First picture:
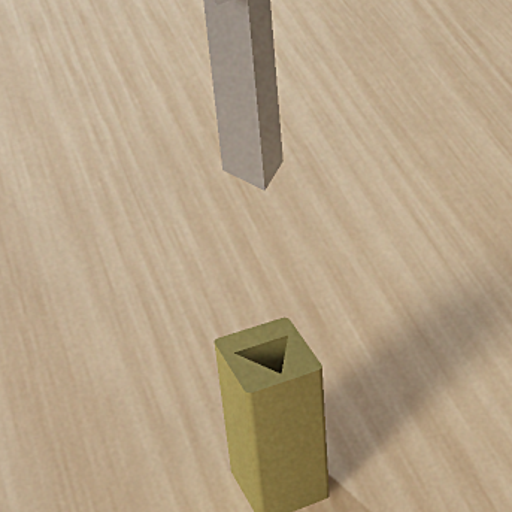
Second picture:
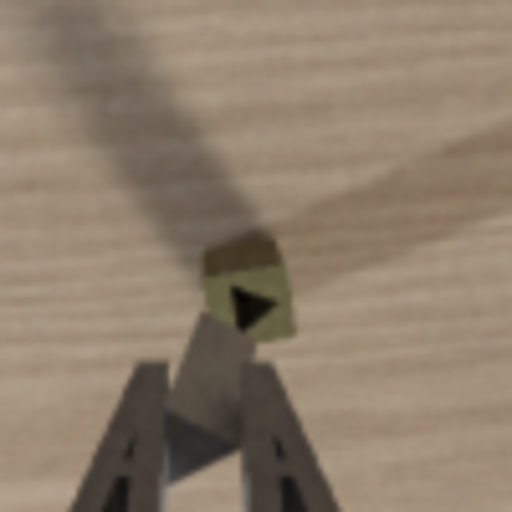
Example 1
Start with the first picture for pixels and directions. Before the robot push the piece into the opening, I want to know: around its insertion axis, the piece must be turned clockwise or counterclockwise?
Counterclockwise
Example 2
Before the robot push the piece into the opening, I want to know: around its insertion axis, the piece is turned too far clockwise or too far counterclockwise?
Too far clockwise
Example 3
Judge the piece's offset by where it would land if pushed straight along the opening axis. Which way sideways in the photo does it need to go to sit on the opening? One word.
left
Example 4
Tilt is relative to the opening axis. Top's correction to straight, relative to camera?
4° toward the camera.
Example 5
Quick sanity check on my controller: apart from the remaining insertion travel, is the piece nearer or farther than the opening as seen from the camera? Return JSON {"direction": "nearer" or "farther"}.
{"direction": "farther"}
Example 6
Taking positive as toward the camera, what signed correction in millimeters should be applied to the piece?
+6.6 mm
